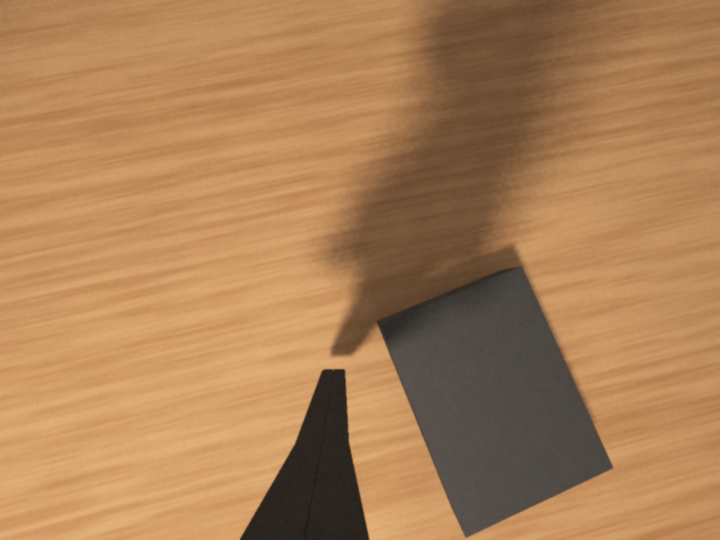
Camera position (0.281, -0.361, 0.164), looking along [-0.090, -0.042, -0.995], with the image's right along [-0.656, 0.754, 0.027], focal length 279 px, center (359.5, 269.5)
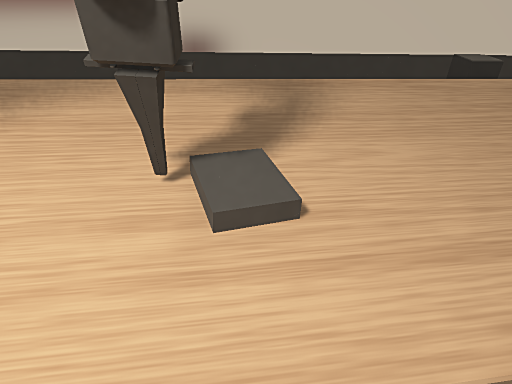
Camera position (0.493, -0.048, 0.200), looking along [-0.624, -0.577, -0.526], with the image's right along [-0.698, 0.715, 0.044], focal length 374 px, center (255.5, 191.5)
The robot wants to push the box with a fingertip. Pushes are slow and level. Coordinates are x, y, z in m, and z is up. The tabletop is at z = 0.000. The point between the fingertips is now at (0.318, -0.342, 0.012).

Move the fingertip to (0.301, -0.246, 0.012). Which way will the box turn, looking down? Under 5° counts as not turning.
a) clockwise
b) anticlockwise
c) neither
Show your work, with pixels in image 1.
The push goes from (333, 372) to (493, 470).
In image 1, it goes mostly right.
The center of mass is at (485, 388).
The push's line passes below the center of mass.
Pushing right, below the center of mass, turns it counterclockwise.
Answer: b

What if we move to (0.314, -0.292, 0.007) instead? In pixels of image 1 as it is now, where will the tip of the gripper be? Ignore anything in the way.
(408, 426)

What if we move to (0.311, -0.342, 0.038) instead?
(339, 377)

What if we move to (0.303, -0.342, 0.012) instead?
(351, 350)
